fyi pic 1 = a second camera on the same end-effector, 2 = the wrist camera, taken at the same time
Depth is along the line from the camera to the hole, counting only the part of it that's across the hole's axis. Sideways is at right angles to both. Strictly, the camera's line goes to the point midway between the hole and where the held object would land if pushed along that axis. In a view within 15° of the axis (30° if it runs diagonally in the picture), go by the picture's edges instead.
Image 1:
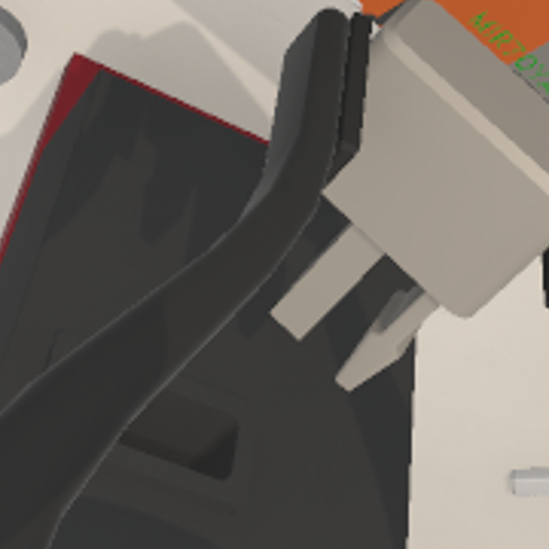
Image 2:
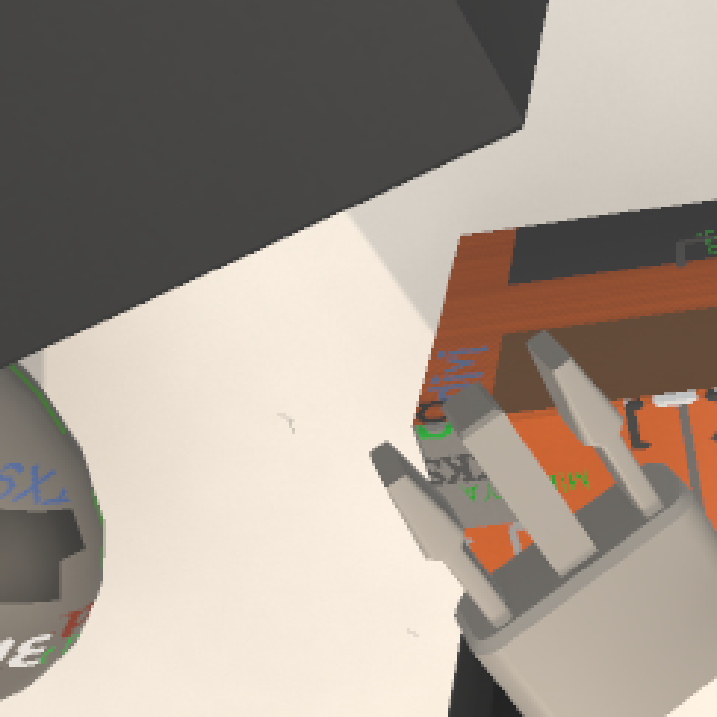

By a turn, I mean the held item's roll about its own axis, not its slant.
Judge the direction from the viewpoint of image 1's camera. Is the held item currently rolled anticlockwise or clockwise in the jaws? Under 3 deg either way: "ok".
Clockwise
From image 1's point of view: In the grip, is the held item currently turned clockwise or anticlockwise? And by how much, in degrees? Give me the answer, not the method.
26 deg clockwise
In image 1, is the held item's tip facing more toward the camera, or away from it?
Away
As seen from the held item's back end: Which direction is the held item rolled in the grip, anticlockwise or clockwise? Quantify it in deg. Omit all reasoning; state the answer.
26 deg clockwise
